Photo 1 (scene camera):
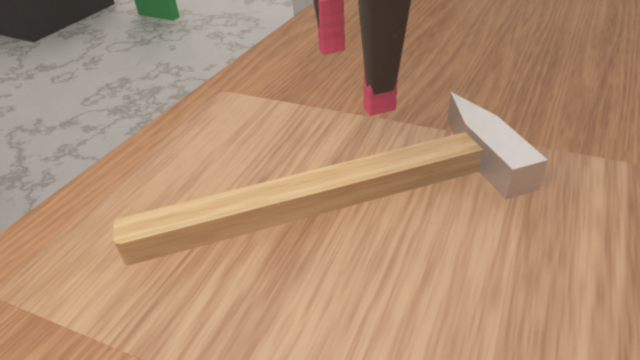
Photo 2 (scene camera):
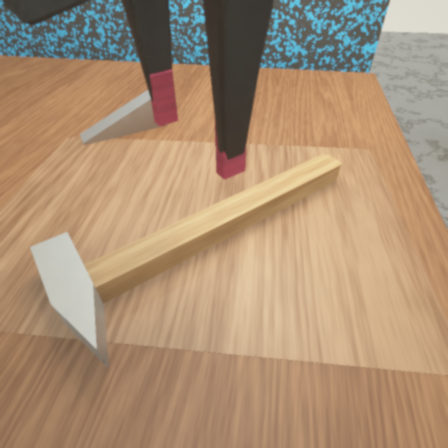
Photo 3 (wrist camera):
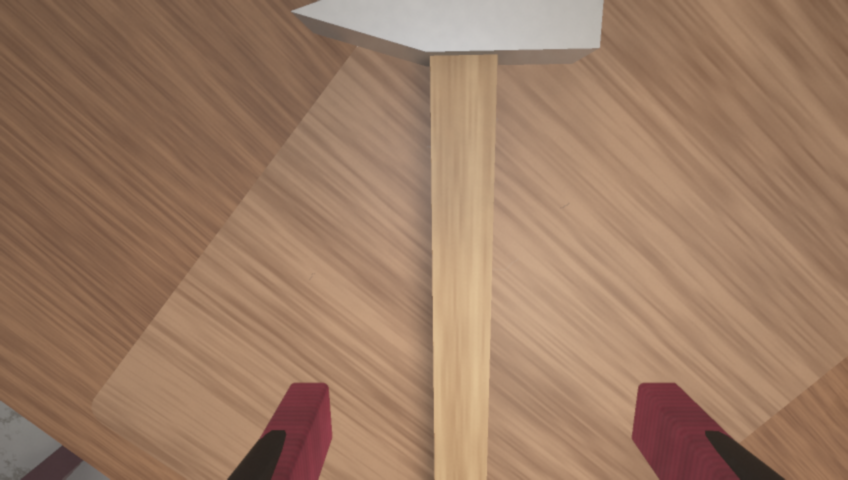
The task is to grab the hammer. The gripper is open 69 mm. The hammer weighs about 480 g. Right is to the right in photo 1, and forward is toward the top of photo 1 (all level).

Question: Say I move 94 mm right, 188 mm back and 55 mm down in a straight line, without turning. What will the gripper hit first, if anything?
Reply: Nothing
